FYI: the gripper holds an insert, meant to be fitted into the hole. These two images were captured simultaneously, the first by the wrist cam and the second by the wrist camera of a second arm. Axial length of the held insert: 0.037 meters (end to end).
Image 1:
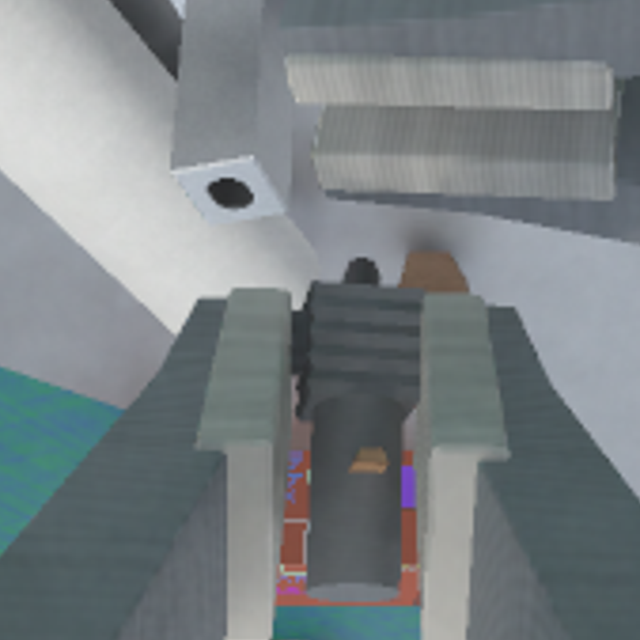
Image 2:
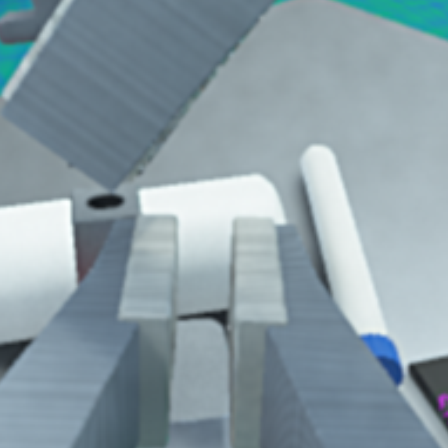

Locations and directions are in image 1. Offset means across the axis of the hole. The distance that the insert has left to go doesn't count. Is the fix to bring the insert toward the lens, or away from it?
Away from the lens, 11 mm.

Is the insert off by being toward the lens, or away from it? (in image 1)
Toward the lens, 11 mm.

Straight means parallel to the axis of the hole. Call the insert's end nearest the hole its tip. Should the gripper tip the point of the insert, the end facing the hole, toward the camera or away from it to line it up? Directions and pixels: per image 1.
Away from it

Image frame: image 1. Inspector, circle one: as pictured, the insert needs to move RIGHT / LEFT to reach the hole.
Left

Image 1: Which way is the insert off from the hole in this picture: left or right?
right

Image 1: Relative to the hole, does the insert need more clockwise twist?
No.

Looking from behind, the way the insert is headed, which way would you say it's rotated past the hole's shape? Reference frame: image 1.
Clockwise.

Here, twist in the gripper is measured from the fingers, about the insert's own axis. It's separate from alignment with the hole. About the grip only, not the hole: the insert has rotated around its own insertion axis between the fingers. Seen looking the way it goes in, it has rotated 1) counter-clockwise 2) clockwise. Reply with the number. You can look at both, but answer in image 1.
2

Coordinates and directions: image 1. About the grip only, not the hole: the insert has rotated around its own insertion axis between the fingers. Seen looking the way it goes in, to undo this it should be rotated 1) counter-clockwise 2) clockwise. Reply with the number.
1

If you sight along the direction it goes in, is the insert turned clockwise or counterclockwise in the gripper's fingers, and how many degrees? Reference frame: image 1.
Clockwise, 8 degrees
